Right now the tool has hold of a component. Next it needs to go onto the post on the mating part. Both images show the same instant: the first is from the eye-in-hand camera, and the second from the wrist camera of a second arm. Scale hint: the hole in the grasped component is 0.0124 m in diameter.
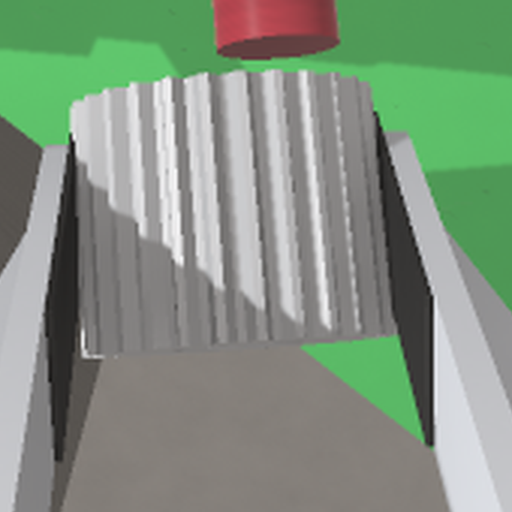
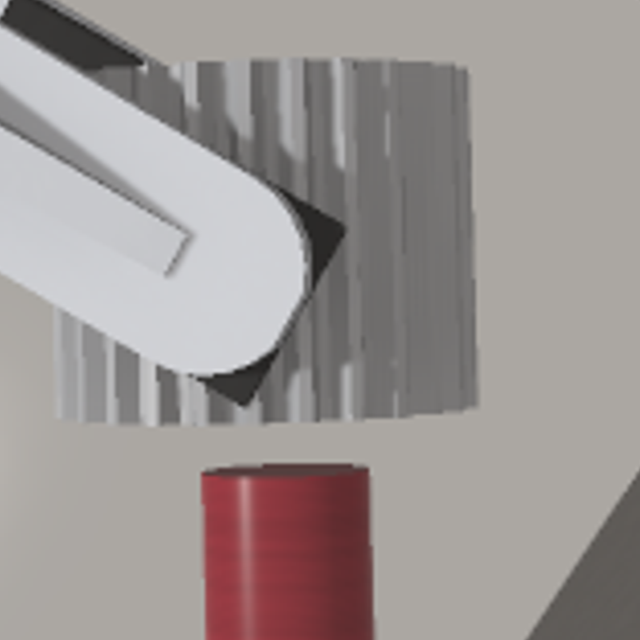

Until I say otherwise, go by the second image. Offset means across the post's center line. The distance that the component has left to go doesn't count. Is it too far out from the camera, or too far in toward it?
Too far in toward the camera, 5.9 mm.
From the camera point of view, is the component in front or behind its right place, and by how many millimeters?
In front, 5.9 mm
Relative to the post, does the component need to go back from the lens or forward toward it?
Back from the lens, 5.9 mm.
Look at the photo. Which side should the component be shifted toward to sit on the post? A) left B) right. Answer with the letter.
B
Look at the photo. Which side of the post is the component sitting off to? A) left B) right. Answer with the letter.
A
